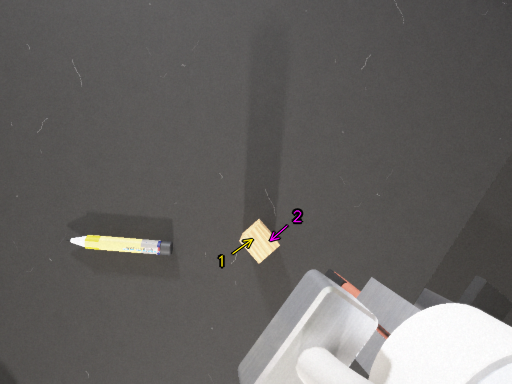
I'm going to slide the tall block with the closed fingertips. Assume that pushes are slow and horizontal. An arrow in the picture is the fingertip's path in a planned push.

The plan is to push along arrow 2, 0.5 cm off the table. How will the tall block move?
It slides, and turns clockwise by about 30° (seen from above).
